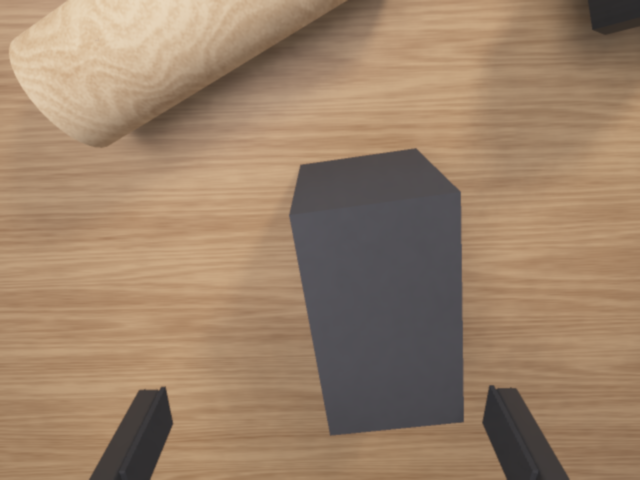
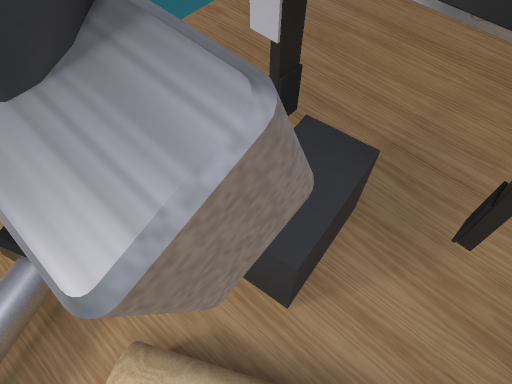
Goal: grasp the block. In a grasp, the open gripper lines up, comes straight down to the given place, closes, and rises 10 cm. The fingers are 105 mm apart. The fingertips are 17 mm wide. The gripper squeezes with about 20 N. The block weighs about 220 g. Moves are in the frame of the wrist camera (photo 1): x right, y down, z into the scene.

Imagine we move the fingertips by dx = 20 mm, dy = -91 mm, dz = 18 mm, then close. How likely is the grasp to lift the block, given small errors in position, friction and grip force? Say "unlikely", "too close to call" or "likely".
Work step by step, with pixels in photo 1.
Open fingertips: (240, 144) and (520, 141)
Their height above the table: 12 mm
Way in: clear.
The fingers overlap it by 49 mm from their tips.
They meet a corner or a slope.
That's too steep for friction to hold.
Answer: unlikely
